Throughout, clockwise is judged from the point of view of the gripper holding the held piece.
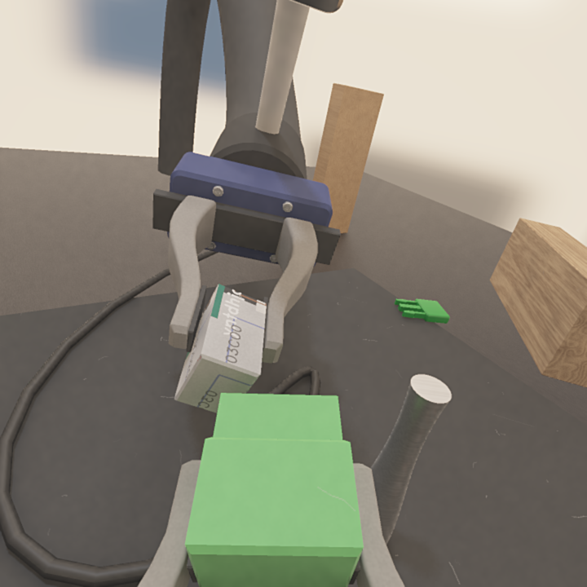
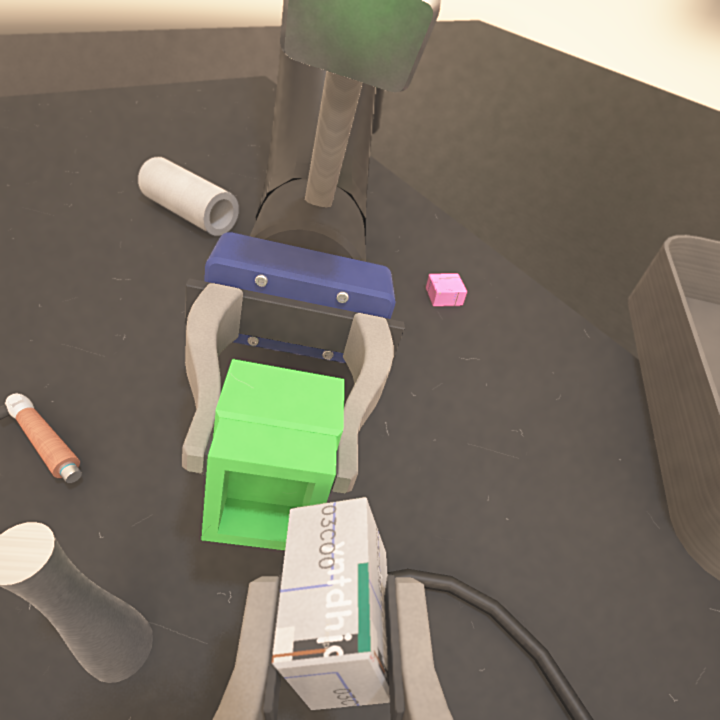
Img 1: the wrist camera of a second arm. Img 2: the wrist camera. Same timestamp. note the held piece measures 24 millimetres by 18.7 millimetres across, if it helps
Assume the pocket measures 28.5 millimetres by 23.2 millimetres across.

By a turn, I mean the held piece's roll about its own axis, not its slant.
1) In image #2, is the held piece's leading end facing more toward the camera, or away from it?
Away
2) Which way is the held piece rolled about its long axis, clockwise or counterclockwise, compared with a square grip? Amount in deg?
Counterclockwise, 15°
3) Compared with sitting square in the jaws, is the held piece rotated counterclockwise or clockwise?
Counterclockwise
